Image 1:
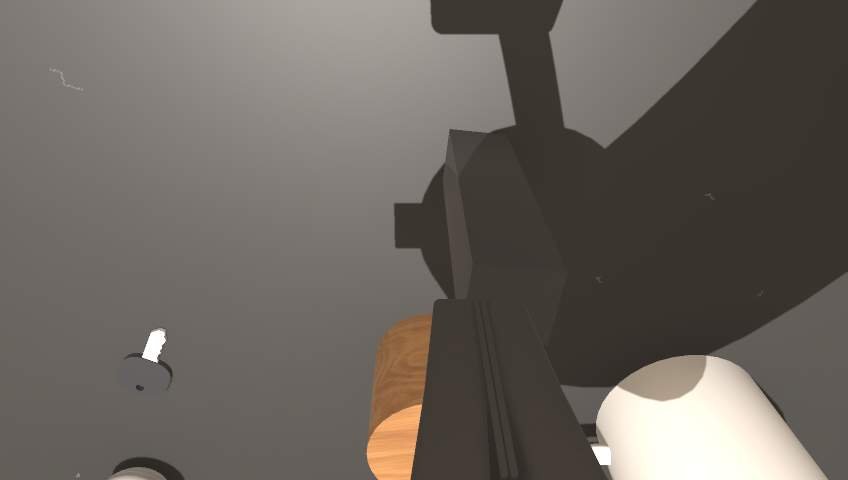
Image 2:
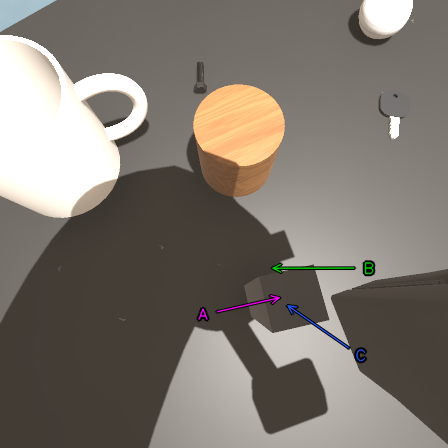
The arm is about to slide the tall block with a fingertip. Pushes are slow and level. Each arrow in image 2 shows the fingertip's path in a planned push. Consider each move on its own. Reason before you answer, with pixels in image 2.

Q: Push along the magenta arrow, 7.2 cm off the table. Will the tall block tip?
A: Center of mass: (273, 297)
Path: (217, 311) to (279, 297)
The push is 7.2 cm up, and the edge of the base is 1.1 cm past the center of mass.
Tipping takes table friction over about 0.2, and most tables have more.
Answer: Yes

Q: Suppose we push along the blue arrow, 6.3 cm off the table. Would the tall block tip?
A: Center of mass: (273, 297)
Path: (348, 347) to (288, 305)
The push is 6.3 cm up, and the edge of the base is 1.6 cm past the center of mass.
Tipping takes table friction over about 0.3, and most tables have more.
Answer: Yes.
